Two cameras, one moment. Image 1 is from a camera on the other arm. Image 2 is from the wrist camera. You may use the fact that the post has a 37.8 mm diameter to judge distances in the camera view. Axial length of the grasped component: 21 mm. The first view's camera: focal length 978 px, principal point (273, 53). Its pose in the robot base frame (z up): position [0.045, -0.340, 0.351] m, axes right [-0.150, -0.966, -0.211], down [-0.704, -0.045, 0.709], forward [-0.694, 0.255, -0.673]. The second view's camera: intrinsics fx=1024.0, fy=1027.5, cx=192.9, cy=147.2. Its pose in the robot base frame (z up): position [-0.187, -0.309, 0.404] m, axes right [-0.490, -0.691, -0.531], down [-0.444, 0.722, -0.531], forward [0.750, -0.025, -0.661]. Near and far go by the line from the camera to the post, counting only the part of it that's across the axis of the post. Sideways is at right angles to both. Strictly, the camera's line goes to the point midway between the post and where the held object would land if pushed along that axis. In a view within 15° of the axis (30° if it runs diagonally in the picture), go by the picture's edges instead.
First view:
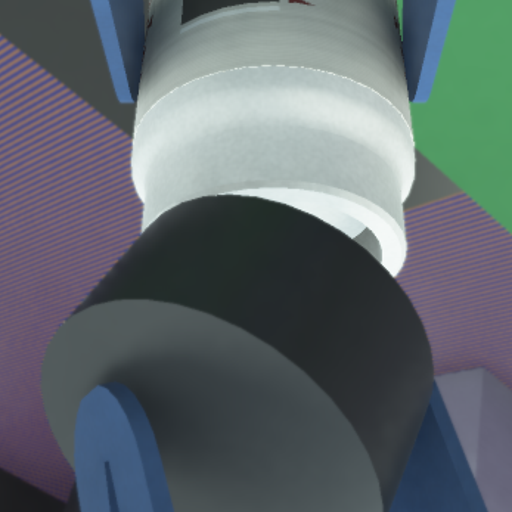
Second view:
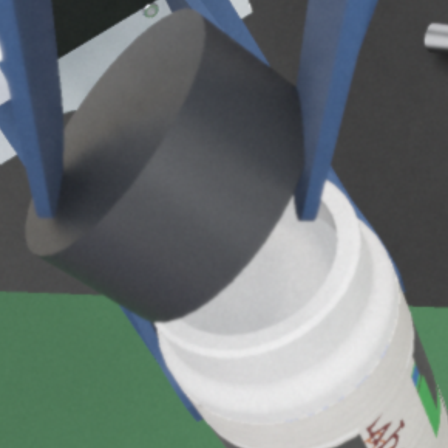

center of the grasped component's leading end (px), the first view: (273, 333)
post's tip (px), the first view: (273, 259)
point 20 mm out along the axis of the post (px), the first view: (273, 398)
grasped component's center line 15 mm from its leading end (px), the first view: (223, 416)
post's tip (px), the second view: (246, 252)
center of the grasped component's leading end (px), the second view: (216, 199)
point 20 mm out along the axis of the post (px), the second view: (204, 177)
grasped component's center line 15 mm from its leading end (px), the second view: (142, 149)
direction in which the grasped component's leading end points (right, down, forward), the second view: [0.76, 0.53, 0.37]
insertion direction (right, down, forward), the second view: [0.35, 0.64, 0.69]
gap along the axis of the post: 12.2 mm
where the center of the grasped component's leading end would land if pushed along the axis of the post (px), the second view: (240, 244)
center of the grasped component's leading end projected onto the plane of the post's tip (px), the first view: (273, 252)

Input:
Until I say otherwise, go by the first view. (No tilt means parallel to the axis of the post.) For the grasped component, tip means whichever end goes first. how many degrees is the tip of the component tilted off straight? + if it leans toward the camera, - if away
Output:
-21°

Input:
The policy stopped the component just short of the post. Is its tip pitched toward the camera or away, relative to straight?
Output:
Its tip is pitched away from the camera.

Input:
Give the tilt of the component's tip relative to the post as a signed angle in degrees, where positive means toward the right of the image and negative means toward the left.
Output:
+23°

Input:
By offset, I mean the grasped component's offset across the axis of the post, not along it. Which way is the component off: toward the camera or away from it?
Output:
Toward the camera, 2.1 mm.
